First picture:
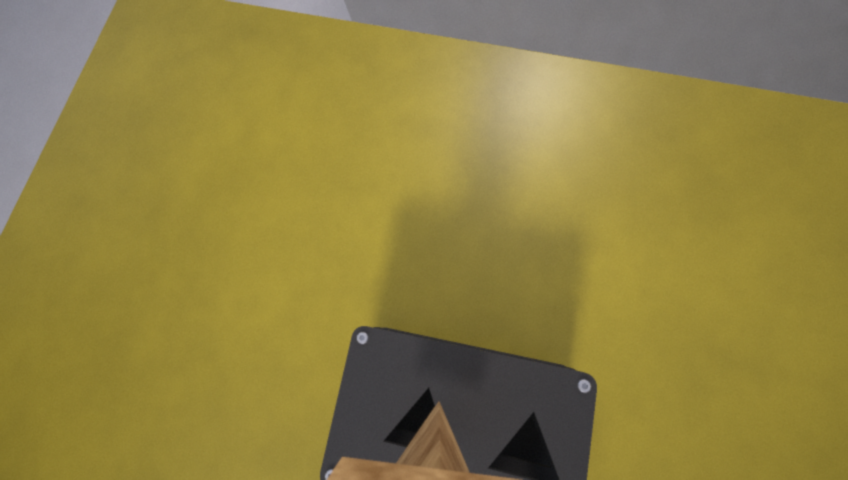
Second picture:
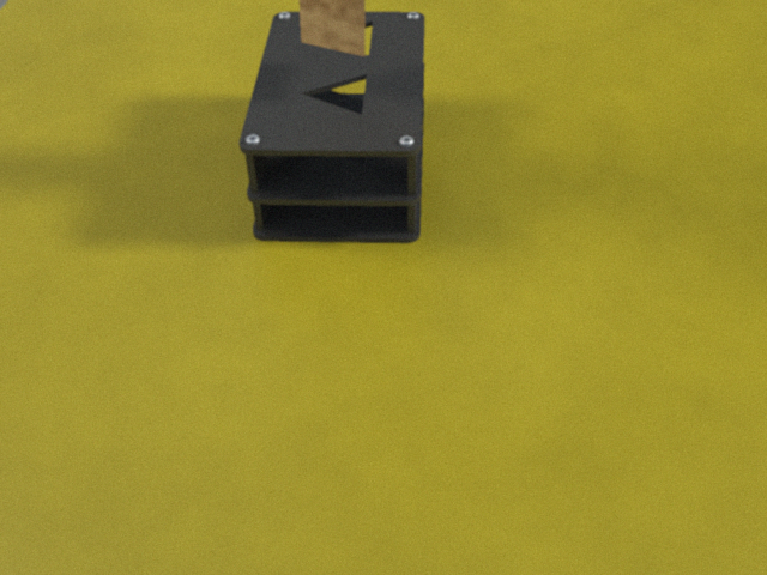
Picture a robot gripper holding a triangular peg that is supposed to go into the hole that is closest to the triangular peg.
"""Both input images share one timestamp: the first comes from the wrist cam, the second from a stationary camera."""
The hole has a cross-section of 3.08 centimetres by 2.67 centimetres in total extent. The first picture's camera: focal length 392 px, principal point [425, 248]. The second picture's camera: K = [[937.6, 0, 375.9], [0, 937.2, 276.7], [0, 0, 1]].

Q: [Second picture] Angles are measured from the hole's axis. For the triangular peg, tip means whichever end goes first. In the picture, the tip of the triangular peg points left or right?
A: left
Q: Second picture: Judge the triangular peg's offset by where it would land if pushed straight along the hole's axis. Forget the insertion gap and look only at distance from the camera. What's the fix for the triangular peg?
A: Move it toward the camera.
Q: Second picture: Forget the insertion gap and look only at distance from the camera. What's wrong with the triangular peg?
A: Too far from the camera.
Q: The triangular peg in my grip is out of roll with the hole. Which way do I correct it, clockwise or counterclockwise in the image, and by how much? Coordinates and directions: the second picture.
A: Clockwise, by 5°.
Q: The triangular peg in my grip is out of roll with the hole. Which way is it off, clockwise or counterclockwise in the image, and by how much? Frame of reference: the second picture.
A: Counterclockwise, by 5°.
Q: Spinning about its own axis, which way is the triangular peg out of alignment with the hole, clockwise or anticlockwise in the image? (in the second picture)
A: It's out anticlockwise.
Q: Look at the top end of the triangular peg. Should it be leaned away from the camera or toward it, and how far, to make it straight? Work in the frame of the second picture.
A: Toward the camera, 5 degrees
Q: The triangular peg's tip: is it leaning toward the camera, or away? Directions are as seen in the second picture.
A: toward
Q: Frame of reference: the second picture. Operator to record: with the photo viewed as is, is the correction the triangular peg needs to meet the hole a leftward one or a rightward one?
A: Leftward
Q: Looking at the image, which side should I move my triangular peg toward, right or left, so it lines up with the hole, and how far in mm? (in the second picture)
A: Left, 1.4 mm
